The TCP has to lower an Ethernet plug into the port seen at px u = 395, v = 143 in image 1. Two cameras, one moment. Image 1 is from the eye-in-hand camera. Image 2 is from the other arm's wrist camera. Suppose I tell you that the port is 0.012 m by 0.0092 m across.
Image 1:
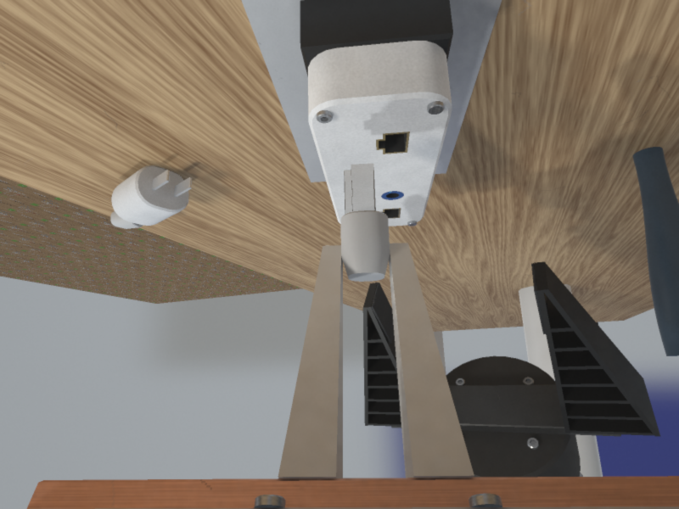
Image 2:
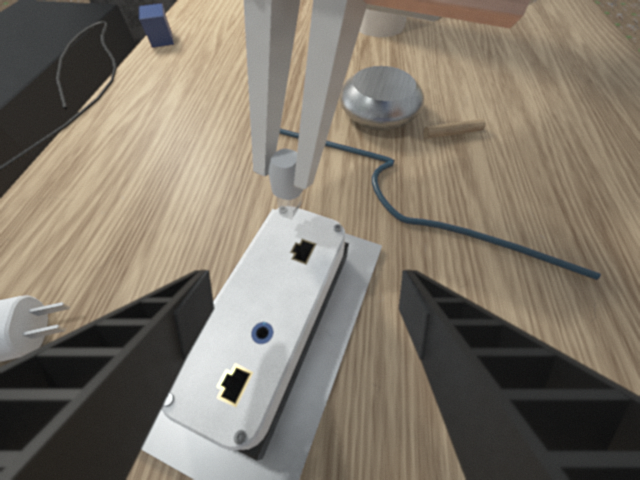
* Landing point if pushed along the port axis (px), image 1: (360, 127)

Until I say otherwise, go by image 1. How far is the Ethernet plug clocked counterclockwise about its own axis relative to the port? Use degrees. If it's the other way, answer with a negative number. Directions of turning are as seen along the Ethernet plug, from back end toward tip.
-2

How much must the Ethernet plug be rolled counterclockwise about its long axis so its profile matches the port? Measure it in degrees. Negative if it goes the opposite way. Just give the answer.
2
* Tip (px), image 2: (291, 209)
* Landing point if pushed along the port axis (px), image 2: (293, 227)

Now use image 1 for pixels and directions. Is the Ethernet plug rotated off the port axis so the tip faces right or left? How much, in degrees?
0°
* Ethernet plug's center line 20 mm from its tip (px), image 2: (287, 179)
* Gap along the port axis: 15.3 mm
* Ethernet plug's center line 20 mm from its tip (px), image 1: (364, 235)

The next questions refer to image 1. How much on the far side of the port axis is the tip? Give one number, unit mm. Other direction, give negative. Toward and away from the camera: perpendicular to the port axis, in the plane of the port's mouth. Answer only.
-11.5

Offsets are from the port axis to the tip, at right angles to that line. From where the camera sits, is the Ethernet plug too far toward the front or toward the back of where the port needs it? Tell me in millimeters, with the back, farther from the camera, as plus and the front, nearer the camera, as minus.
-11.5 mm
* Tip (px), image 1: (362, 172)
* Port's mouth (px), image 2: (304, 251)
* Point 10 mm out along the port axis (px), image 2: (303, 240)
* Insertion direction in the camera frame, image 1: [-0.03, -0.96, 0.26]
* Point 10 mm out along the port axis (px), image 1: (397, 170)

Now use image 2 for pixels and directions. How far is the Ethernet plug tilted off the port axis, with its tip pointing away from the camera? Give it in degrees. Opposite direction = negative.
-1
